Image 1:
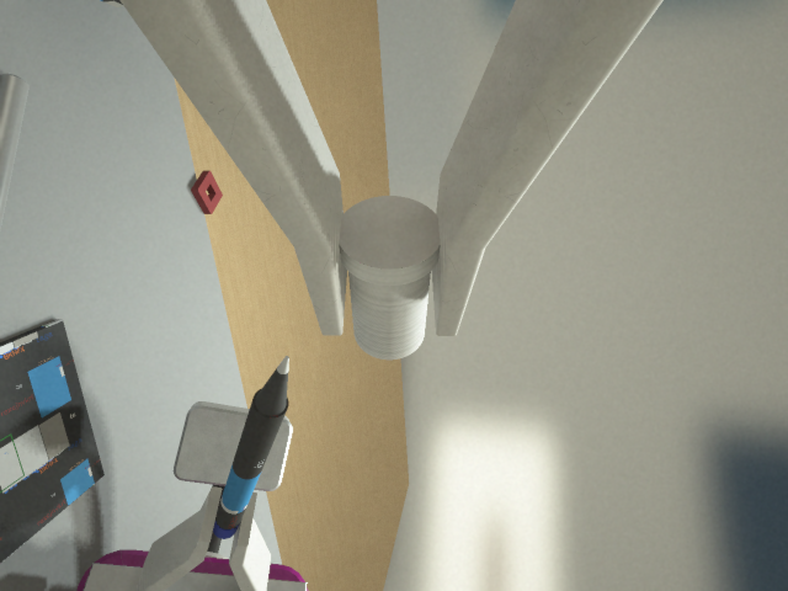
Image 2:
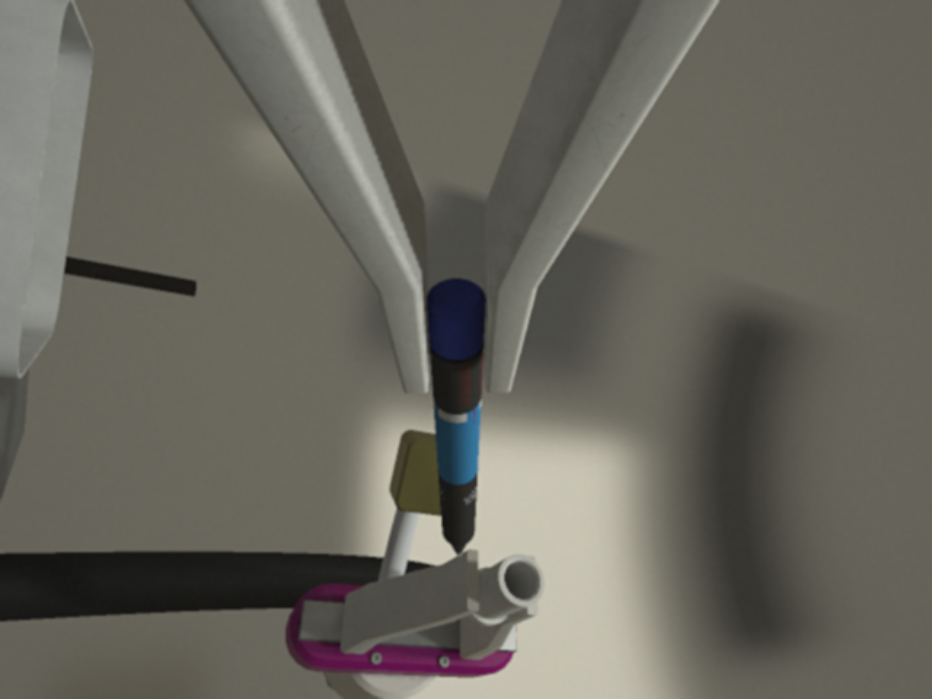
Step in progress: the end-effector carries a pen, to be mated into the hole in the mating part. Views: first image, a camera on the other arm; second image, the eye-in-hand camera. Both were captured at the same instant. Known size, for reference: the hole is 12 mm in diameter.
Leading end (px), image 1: (287, 357)
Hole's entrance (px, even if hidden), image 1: (389, 329)
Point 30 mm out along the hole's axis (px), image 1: (389, 393)
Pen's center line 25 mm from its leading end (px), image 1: (267, 411)
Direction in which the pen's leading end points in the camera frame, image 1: [0.35, -0.65, -0.67]
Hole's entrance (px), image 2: (521, 579)
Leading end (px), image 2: (458, 555)
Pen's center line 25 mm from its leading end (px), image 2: (458, 523)
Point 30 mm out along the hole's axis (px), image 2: (567, 557)
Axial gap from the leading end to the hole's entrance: 5.7 mm
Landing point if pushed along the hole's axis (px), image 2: (452, 559)
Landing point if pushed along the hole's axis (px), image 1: (283, 343)
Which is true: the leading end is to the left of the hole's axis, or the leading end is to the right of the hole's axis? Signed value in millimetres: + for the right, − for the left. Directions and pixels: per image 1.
-24.1
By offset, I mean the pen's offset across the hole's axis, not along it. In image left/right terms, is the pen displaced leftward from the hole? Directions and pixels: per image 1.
Yes
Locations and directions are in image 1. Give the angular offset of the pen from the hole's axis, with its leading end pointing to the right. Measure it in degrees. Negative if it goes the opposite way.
21
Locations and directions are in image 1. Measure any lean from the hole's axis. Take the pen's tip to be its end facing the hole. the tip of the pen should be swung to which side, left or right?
left
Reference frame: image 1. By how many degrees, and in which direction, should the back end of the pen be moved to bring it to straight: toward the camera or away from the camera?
2°, away from the camera
